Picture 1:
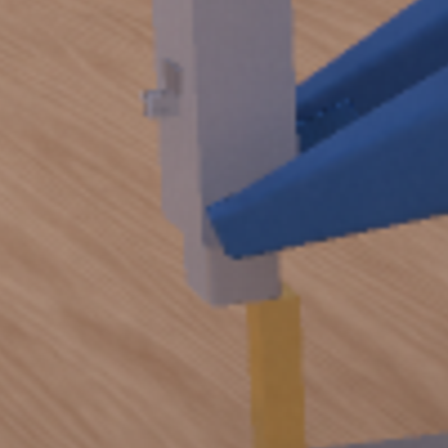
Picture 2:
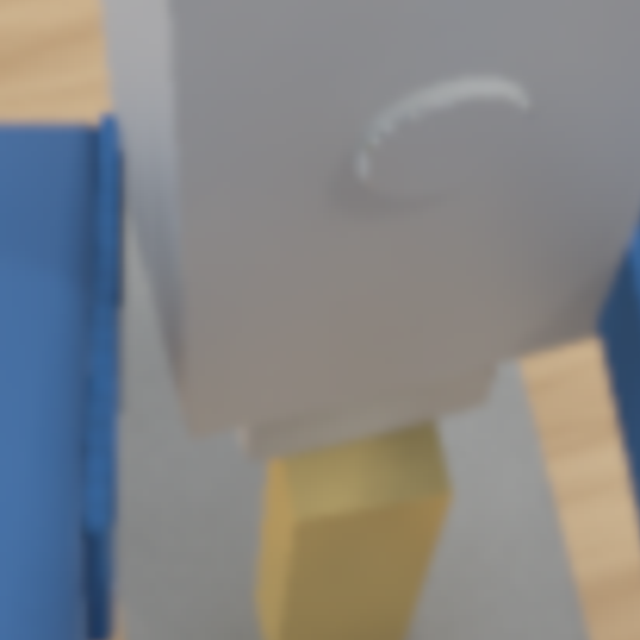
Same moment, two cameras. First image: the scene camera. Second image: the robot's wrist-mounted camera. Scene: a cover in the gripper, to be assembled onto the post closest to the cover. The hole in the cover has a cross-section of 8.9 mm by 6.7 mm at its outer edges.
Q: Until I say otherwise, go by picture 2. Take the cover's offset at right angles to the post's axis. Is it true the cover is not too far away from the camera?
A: No
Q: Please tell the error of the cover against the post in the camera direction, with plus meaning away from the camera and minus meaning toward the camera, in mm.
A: +6 mm
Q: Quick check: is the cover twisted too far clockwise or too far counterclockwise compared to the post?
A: counterclockwise
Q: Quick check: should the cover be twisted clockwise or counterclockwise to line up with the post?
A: clockwise
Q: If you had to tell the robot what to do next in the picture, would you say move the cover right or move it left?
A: I'd say move it right.
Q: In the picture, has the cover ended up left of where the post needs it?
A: Yes
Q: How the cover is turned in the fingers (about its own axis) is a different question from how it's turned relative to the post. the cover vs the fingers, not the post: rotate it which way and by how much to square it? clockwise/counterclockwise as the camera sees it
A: clockwise, 14°
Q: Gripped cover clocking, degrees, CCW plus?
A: +14°
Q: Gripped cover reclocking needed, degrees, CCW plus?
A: -14°
